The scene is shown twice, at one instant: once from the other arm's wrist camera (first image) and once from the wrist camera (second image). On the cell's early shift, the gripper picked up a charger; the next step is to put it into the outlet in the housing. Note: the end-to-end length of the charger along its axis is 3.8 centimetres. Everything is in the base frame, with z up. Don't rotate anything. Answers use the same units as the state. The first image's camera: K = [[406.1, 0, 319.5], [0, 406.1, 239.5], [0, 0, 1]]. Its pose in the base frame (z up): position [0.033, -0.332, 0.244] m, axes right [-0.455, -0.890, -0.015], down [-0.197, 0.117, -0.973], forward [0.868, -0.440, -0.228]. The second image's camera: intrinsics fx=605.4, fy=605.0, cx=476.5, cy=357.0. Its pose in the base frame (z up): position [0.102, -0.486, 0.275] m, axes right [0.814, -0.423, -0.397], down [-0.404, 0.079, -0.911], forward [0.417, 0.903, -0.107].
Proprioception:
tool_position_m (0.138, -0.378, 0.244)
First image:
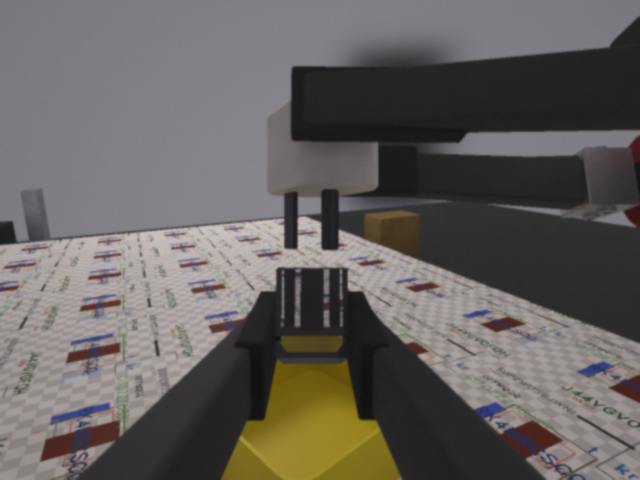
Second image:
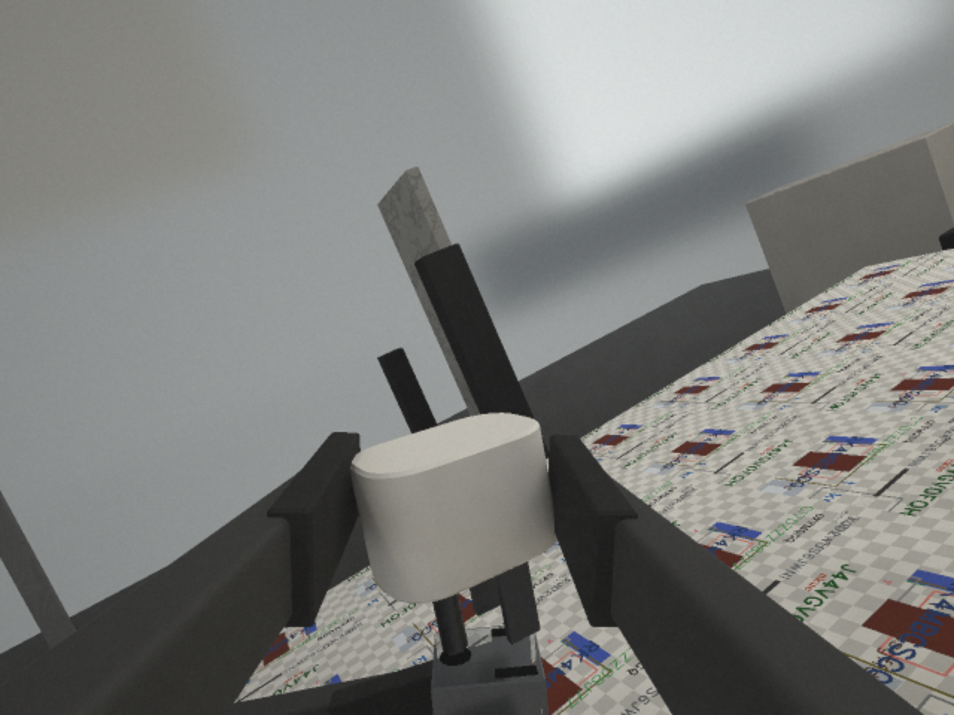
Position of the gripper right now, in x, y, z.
(0.138, -0.378, 0.244)
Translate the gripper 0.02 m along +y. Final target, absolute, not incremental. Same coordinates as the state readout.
(0.138, -0.358, 0.244)
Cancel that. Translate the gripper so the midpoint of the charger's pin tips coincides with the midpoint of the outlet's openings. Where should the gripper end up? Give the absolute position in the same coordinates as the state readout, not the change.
(0.138, -0.375, 0.239)
